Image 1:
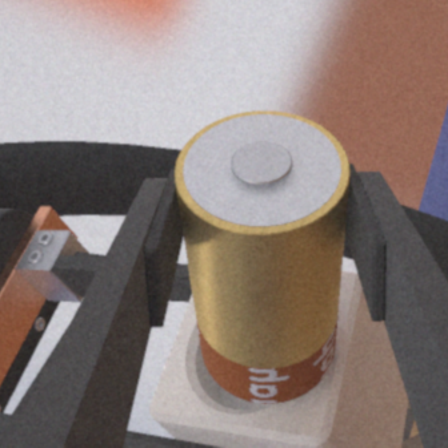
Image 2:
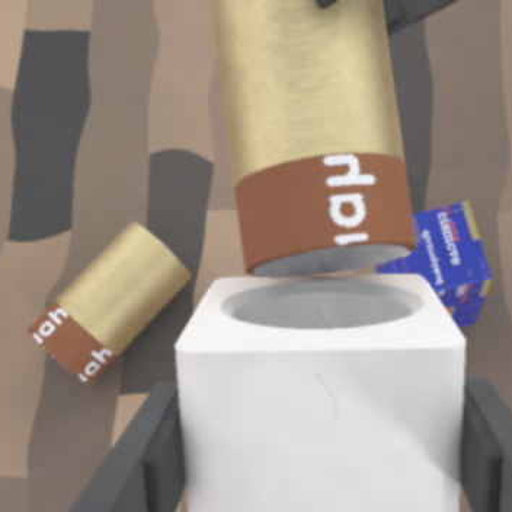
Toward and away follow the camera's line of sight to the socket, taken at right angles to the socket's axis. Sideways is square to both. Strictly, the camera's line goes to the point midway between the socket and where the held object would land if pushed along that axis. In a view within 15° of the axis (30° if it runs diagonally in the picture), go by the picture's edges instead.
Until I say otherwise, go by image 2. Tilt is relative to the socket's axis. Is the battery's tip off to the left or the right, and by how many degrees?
The right, 7°
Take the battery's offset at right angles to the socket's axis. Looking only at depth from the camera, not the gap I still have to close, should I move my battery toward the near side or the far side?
Toward the near side.
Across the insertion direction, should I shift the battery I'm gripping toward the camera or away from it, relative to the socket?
I should shift it toward the camera.
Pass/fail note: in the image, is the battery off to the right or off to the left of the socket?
Off to the right
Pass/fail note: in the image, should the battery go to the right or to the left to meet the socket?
To the left
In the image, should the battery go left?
Yes
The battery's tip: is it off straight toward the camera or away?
Toward, by 19°.
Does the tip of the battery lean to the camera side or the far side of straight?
It leans to the camera side, by 19°.
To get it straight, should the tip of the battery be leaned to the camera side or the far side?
Lean it 19° to the far side.
